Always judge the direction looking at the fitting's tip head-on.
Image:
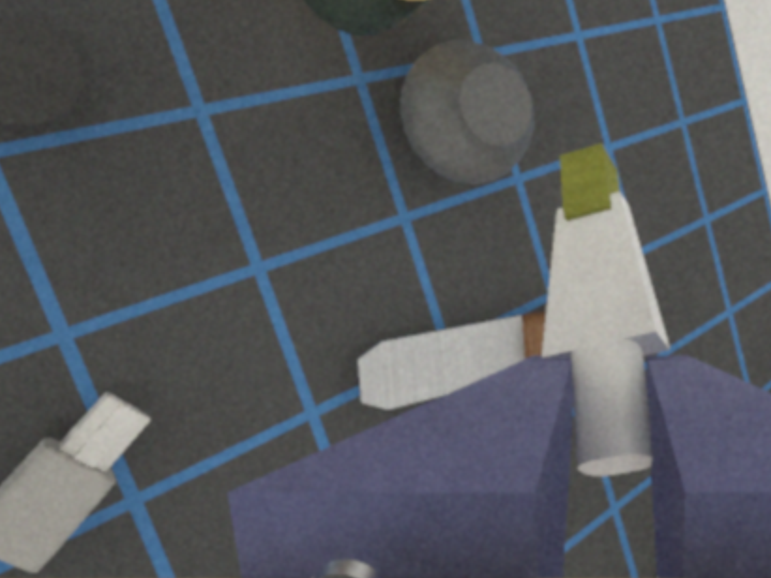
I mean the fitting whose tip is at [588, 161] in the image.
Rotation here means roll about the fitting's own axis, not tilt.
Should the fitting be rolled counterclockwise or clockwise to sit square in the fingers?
counterclockwise
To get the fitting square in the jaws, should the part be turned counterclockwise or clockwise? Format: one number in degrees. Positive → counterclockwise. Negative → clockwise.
19.3
